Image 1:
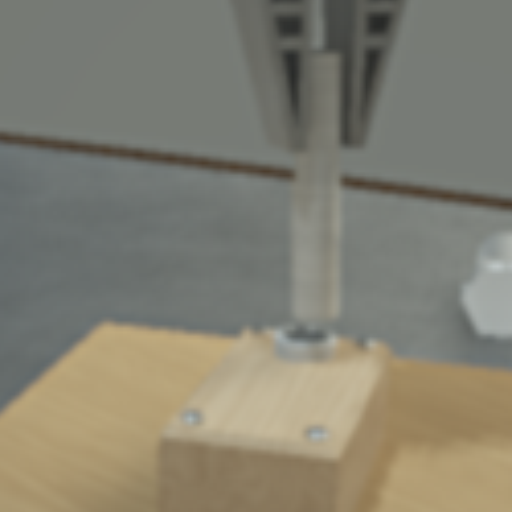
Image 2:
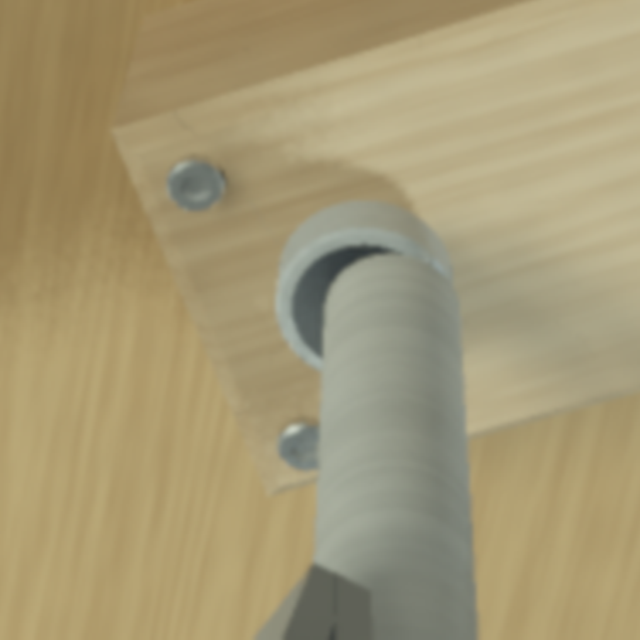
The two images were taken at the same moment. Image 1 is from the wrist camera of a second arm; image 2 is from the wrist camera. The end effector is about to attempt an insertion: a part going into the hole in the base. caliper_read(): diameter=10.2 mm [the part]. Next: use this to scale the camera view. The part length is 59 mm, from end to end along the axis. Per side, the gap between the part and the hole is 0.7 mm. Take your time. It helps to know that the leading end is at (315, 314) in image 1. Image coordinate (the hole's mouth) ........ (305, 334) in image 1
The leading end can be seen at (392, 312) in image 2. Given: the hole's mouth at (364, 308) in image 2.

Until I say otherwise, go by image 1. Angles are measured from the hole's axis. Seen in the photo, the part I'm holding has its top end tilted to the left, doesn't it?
Yes
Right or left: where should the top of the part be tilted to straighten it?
right
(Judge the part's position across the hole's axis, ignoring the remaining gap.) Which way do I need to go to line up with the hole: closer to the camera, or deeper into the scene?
Deeper into the scene.
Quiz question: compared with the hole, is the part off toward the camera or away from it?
Toward it
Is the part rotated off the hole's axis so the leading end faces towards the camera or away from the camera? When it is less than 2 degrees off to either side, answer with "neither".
neither
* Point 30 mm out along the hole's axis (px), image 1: (311, 207)
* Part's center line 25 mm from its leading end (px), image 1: (316, 205)
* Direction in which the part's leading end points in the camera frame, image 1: [-0.03, 0.96, 0.29]
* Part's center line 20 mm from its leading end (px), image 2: (393, 485)
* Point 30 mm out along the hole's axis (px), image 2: (354, 557)
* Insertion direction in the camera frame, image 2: [0.03, -0.33, 0.94]
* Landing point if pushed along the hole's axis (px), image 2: (393, 268)
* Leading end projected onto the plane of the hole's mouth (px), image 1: (313, 340)
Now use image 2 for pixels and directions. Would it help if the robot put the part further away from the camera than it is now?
Yes
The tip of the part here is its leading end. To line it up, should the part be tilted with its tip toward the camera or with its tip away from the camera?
Tilt it 2° with its tip away from the camera.
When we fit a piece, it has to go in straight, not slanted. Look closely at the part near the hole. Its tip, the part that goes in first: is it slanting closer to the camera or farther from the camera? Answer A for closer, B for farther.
A
